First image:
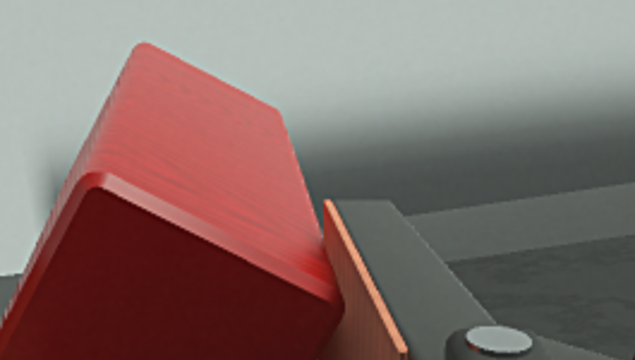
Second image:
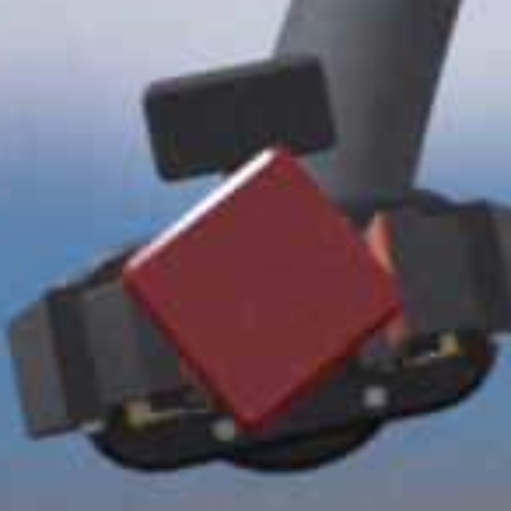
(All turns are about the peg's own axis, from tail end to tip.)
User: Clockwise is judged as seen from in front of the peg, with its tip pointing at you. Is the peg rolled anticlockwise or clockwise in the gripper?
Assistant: anticlockwise
